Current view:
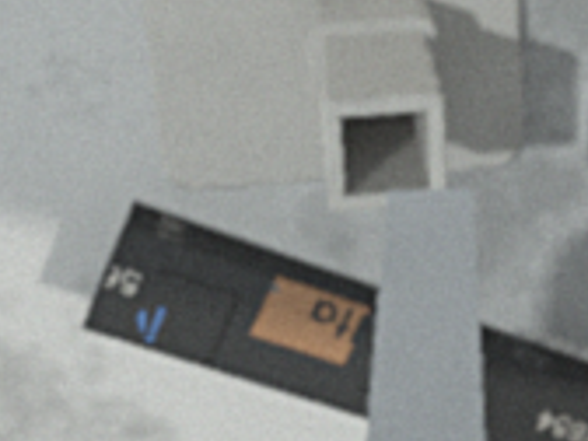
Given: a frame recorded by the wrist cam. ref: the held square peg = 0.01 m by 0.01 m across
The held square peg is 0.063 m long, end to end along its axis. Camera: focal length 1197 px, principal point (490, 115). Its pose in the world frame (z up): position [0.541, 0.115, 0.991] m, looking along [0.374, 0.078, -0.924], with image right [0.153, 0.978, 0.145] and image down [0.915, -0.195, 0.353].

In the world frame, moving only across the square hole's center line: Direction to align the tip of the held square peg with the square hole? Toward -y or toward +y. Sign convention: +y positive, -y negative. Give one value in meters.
-0.004
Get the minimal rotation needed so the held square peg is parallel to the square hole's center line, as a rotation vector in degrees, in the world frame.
[-7, -4, 0]
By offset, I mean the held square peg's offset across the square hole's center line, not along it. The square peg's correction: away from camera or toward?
Toward the camera.
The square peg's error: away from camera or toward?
Away from the camera.
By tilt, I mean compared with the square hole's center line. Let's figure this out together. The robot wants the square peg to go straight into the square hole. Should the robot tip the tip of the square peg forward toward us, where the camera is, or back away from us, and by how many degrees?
Back away from us, 4 degrees.
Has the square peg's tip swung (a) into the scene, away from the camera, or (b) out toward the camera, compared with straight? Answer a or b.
b
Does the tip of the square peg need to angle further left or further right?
Further left
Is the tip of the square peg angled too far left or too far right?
Too far right
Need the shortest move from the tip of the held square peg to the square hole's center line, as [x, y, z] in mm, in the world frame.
[-2.5, -3.8, 0.0]
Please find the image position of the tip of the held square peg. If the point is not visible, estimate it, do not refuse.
(431, 226)
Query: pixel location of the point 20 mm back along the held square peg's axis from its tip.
(429, 325)
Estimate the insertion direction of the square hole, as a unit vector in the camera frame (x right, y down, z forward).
[-0.14, -0.35, 0.92]
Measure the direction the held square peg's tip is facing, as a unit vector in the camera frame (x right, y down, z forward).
[-0.03, -0.43, 0.90]
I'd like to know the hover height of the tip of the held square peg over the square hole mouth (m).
0.018
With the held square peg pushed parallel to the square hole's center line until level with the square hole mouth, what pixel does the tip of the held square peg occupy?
(417, 165)
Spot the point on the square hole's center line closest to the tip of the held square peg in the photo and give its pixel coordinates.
(396, 214)
